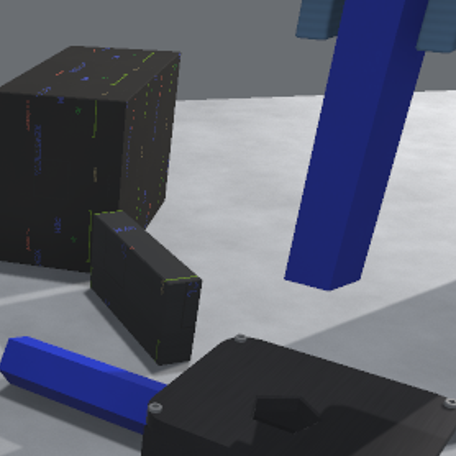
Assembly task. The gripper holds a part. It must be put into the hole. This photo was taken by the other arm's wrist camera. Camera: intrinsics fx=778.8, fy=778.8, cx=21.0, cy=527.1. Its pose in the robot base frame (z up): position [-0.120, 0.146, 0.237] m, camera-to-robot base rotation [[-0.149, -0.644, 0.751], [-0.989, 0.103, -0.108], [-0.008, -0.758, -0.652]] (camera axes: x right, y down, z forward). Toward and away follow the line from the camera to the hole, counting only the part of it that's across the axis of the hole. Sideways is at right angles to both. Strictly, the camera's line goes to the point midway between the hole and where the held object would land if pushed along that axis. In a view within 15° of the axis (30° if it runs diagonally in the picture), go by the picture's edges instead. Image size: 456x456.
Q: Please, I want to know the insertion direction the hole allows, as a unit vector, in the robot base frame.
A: [0.00, 0.00, -1.00]
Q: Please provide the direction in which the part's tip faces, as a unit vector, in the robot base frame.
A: [0.00, 0.00, -1.00]
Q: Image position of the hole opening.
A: (285, 412)
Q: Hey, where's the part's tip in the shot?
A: (318, 275)
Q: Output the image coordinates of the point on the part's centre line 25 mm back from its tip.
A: (338, 196)
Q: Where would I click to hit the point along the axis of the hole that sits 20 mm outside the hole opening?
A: (296, 364)
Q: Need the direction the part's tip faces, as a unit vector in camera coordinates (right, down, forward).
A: [0.01, 0.76, 0.65]
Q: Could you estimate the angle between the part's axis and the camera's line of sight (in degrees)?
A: 69
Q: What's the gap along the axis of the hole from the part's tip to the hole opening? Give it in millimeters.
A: 53 mm
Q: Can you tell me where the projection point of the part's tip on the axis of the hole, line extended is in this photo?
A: (319, 274)
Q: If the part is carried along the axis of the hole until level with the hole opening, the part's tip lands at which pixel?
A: (284, 412)
